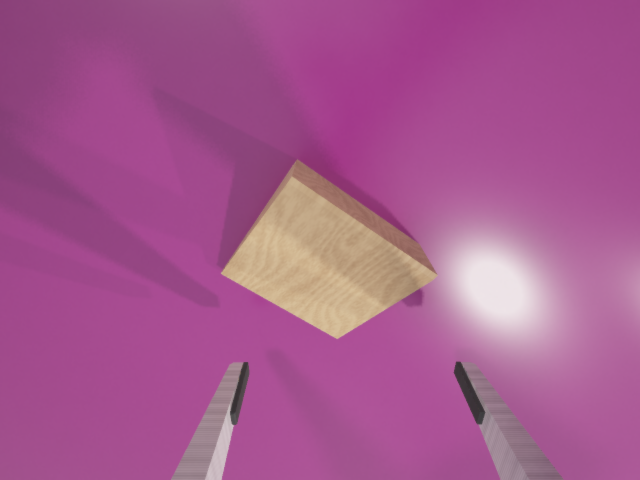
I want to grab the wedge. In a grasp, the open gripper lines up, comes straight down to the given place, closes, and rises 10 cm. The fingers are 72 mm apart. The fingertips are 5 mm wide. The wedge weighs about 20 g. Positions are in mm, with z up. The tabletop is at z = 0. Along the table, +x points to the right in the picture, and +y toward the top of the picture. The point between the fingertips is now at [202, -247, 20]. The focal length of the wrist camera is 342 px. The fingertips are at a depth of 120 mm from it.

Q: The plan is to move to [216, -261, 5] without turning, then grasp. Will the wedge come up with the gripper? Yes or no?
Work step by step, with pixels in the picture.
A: Open fingertips: [294, 363] and [471, 363]
Their height above the table: 5 mm
Way in: clear.
Between the pads: nothing. They close 14 mm to the side of it.
Answer: No
